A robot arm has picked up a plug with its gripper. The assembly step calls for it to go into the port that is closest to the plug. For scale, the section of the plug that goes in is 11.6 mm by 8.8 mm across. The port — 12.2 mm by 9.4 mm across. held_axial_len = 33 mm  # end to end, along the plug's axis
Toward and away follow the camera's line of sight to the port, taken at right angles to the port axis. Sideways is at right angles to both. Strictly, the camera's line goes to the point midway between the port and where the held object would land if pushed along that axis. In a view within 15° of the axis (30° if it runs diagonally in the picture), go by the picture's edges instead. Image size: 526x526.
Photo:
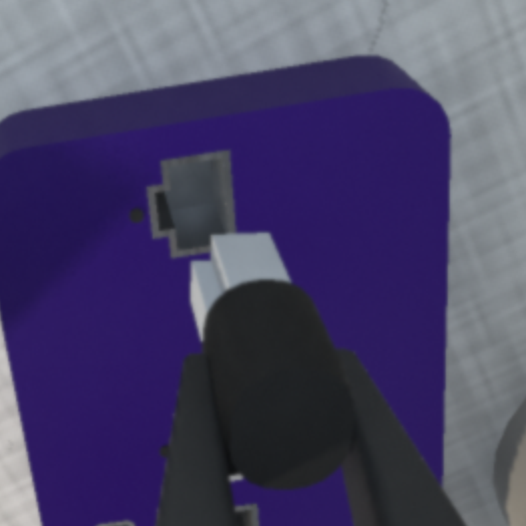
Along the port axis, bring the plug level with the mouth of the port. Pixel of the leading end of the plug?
[211, 211]
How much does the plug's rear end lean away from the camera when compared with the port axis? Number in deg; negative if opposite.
+1
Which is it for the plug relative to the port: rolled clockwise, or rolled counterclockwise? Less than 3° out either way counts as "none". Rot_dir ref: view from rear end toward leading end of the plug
clockwise
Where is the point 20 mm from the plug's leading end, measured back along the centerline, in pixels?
[266, 361]
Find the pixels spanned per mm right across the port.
7.5
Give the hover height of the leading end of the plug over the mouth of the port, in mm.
21.9
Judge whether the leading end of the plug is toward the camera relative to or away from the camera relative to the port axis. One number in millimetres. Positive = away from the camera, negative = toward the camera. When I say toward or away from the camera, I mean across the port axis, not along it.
+1.4
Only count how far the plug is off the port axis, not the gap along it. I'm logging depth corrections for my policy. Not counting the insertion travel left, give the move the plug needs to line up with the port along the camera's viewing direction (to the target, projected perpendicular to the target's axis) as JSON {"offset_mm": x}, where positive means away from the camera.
{"offset_mm": -1.4}
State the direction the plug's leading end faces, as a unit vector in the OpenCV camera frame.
[0.00, -0.53, 0.85]
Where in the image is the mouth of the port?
[199, 205]
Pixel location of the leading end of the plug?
[237, 278]
